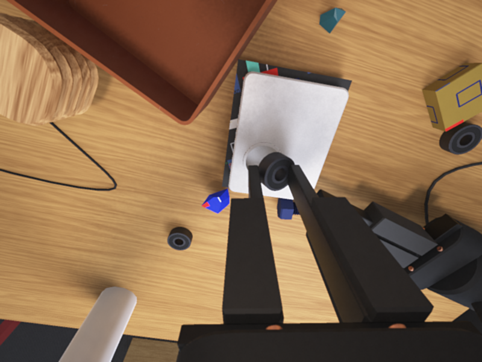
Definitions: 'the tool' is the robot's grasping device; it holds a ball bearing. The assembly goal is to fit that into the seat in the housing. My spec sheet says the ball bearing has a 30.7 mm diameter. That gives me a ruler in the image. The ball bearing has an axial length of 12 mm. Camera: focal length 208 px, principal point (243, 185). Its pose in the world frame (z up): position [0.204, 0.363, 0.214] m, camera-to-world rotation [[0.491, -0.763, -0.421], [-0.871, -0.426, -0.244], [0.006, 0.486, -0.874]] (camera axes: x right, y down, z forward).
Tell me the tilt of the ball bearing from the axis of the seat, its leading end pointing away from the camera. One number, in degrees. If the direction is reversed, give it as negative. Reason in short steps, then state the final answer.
Leading end at (272, 169)
10 mm back along its center line: (279, 173)
If it were straight, that would be at (274, 174)
The difference has a component of 1.5 px away from the camera
At about 1.08 px/mm, that's 1.5 / 1.08 = 1.4 mm
Its back end leans asin(1.4 / 10) = 8° that way, so its leading end points towards the camera
Answer: -8
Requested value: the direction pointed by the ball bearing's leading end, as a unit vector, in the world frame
[-0.20, 0.39, -0.90]
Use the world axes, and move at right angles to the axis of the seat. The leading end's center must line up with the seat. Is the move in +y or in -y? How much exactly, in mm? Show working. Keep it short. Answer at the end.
Move right ≈ -6.4 mm, along [0.72, -0.69, 0.00]
Move away from the camera ≈ -4.5 mm, along [-0.69, -0.72, 0.00]
y: -6.4 × -0.69 + -4.5 × -0.72 = 7.7 mm
Answer: 7.7 mm +y
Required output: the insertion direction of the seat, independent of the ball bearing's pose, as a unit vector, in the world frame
[0.00, 0.00, -1.00]
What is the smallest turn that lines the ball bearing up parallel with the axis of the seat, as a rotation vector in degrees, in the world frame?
[-23, -12, 0]
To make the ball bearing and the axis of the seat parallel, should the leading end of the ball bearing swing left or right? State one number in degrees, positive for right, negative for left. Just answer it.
25
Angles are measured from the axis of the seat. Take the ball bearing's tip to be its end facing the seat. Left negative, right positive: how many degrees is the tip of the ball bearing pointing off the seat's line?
-25°
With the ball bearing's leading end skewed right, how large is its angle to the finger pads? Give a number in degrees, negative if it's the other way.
-26
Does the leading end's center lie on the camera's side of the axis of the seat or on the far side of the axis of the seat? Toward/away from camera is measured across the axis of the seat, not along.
far side
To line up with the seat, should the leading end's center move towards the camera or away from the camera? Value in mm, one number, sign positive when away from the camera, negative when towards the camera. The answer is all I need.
-4.5
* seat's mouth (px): (263, 162)
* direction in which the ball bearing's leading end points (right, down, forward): [-0.45, -0.45, 0.78]
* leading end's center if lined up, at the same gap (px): (263, 166)
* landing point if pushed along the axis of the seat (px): (271, 165)
